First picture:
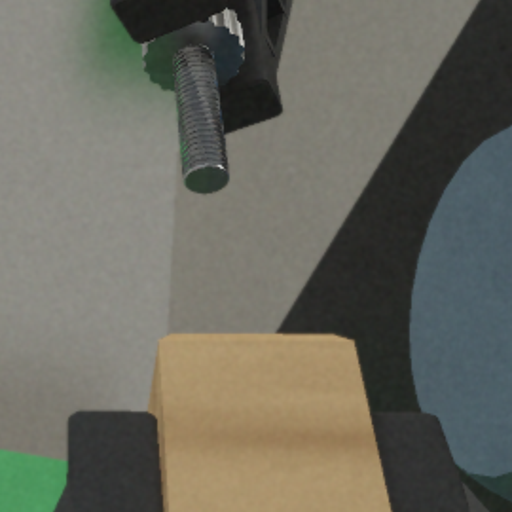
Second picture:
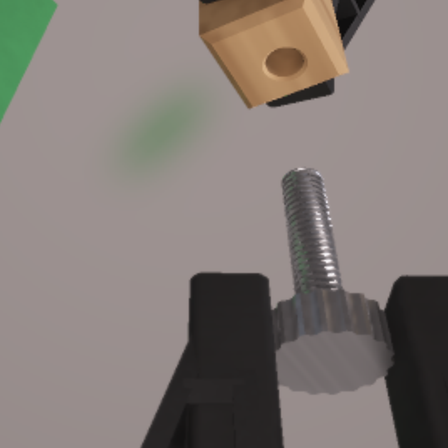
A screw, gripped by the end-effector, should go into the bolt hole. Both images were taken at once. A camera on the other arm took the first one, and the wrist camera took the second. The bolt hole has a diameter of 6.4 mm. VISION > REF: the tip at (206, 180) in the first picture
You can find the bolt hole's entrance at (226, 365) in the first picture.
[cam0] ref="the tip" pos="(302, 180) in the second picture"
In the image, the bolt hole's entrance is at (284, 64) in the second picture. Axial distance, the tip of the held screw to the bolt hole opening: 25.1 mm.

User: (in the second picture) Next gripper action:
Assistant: It's lined up and straight, so guide it straight in.
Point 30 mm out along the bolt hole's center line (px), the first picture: (202, 151)
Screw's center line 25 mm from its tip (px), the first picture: (191, 43)
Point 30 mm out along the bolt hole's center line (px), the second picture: (306, 209)
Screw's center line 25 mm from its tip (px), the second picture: (327, 349)
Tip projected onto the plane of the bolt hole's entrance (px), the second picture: (284, 63)
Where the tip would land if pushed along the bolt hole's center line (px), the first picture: (227, 365)
